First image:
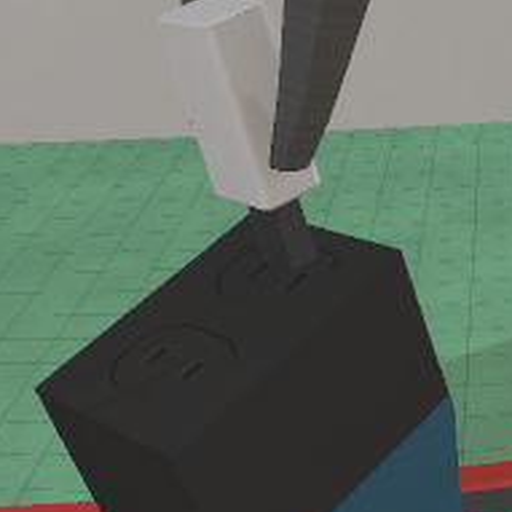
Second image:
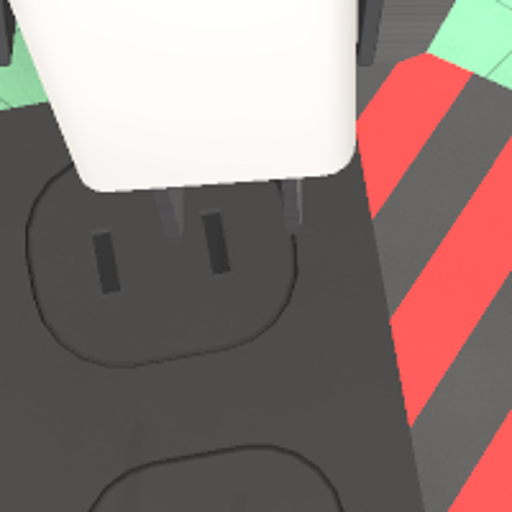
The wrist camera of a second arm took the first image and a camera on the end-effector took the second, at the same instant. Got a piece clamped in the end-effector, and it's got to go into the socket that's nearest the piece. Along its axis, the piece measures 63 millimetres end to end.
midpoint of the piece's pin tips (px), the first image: (291, 258)
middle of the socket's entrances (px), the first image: (276, 274)
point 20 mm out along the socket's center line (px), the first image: (249, 206)
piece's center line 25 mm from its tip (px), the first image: (258, 162)
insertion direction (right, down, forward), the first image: [0.26, 0.88, 0.40]
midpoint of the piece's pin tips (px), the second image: (234, 211)
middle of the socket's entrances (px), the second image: (161, 252)
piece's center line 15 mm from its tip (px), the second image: (218, 125)
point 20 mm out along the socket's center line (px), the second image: (157, 165)
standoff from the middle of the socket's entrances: 6.7 mm
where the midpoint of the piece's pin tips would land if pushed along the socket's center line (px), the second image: (232, 238)
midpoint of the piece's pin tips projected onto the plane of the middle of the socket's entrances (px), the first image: (300, 281)
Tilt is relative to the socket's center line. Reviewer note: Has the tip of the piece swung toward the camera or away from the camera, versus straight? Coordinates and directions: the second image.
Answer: The tip has swung 6° toward the camera.
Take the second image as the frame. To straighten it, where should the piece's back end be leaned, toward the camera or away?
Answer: It should be leaned toward the camera.
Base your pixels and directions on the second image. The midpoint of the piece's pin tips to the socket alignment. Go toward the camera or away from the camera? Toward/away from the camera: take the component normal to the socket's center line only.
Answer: toward
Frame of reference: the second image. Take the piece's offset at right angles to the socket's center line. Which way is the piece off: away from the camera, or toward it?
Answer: away
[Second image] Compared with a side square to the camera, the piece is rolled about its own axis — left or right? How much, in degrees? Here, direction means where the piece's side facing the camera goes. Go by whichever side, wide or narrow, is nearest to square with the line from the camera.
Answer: 10° left
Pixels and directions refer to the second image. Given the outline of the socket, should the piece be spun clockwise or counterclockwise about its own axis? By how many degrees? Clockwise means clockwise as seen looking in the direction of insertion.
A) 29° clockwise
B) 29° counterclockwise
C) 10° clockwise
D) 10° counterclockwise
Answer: D
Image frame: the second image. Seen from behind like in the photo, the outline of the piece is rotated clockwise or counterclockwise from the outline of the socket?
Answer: clockwise
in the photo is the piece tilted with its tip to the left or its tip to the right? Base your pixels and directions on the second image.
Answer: right
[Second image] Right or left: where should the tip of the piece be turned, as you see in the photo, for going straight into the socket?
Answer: left
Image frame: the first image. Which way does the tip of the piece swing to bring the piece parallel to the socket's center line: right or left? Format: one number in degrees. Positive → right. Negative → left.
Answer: 2
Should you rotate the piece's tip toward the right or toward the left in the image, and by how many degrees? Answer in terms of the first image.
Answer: Toward the right, 2°
